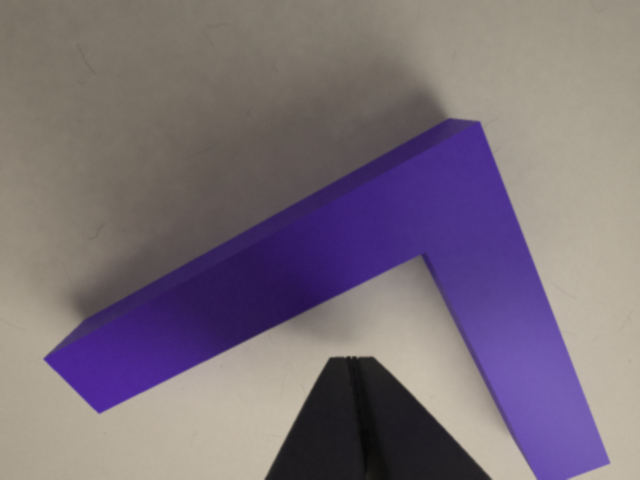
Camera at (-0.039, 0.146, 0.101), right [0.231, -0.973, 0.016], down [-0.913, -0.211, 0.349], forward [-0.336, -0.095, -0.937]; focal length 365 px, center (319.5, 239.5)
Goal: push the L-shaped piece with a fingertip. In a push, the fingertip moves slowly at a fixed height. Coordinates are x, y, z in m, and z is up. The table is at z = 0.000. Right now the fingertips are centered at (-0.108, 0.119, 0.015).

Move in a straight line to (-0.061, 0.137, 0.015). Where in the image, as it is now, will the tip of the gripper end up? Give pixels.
(326, 206)

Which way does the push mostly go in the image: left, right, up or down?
up

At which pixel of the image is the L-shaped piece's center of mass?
(379, 308)

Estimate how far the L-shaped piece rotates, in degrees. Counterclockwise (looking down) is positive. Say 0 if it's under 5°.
-16
